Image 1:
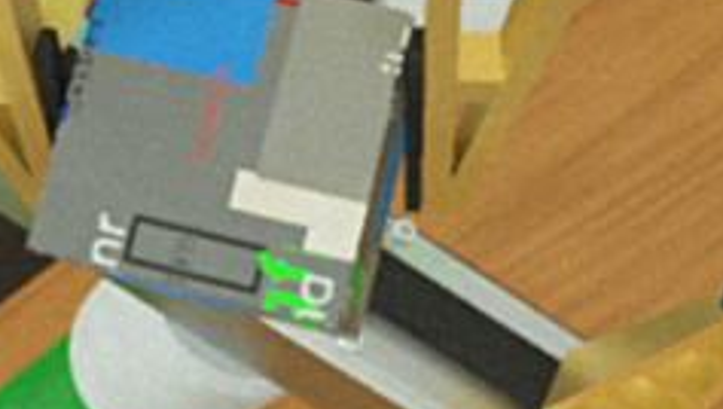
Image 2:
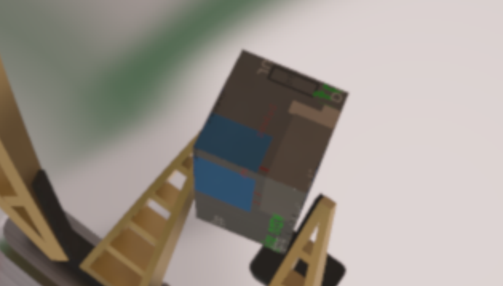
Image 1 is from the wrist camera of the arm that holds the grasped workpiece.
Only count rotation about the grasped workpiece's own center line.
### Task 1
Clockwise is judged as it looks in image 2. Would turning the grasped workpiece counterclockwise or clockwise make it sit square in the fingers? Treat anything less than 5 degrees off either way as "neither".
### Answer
clockwise
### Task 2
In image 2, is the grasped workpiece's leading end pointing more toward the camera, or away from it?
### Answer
toward
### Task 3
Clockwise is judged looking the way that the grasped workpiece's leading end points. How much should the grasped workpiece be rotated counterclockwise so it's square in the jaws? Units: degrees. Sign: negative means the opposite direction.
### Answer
+14
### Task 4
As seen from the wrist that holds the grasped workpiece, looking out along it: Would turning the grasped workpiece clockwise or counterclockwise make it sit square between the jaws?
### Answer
counterclockwise
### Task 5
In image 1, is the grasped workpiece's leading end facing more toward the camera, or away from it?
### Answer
away
